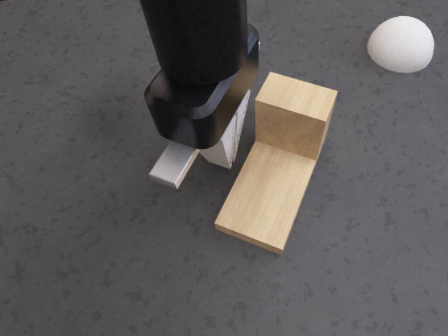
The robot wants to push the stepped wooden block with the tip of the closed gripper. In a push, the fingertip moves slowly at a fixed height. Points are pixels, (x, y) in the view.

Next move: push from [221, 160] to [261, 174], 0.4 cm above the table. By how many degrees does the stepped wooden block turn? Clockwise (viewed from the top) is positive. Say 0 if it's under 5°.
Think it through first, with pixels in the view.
In the view, it goes mostly right.
The center of mass is at [284, 146]. Projected to the push's height, it's at [283, 158].
The push's line passes below the center of mass.
Pushing right, below the center of mass, turns it counterclockwise.
Answer: -22
